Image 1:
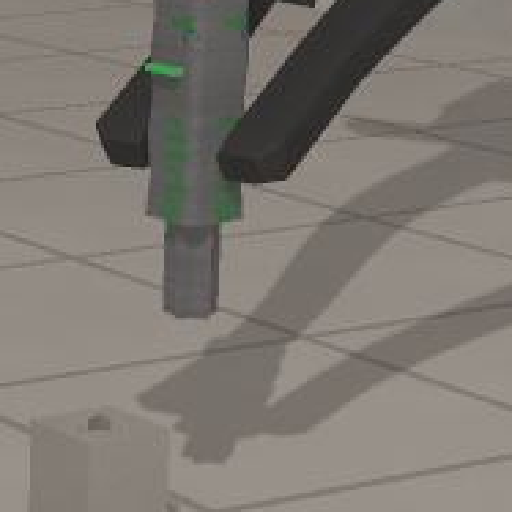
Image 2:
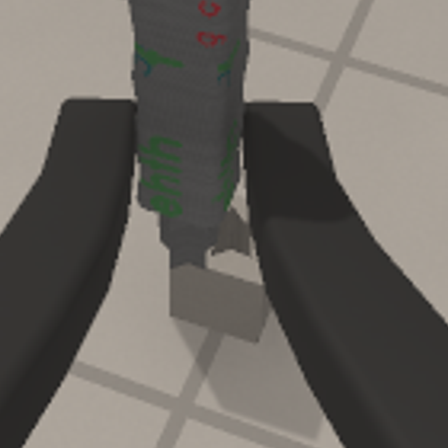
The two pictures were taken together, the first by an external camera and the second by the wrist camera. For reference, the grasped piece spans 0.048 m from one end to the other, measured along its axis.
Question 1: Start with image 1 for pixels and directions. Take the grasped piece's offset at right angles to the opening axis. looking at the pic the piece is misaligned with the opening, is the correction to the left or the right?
to the left
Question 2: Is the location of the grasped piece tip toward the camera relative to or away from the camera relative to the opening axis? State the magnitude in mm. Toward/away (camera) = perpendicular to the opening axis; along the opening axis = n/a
5.3 mm away
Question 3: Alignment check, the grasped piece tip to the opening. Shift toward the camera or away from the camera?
toward
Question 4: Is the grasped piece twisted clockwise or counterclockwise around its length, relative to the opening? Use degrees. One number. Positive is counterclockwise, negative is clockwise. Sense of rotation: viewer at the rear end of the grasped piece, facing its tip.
1
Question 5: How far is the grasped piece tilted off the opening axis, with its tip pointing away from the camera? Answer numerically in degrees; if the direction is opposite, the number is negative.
0
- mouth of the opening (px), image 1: (99, 423)
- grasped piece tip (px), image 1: (190, 314)
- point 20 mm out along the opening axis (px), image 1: (104, 239)
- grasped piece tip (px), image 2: (188, 249)
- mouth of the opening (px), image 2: (232, 233)
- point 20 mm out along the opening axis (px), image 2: (239, 117)
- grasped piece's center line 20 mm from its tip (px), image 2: (190, 121)
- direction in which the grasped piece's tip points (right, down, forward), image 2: [-0.02, 0.61, 0.79]
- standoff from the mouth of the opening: 10.8 mm
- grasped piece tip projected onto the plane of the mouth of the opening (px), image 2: (187, 306)
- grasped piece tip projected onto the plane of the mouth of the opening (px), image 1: (187, 412)
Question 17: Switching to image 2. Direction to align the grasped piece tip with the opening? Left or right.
right
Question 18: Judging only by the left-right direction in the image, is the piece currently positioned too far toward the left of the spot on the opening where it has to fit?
Yes
